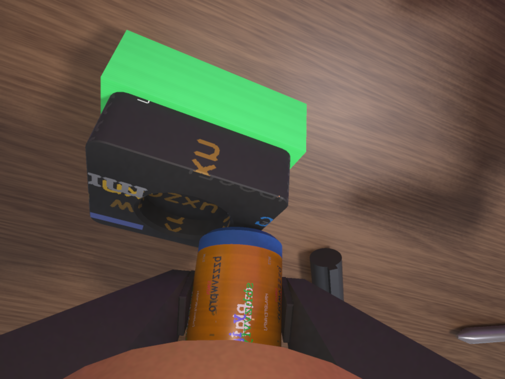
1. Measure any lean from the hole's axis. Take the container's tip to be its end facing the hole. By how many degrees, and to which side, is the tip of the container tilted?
3° to the left
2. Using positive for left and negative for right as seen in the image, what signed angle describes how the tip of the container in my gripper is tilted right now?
3°
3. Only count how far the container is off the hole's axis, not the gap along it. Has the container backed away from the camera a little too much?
Yes
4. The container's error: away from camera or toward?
Away from the camera.
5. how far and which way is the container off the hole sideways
23 mm right
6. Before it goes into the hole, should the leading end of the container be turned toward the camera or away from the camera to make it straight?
away
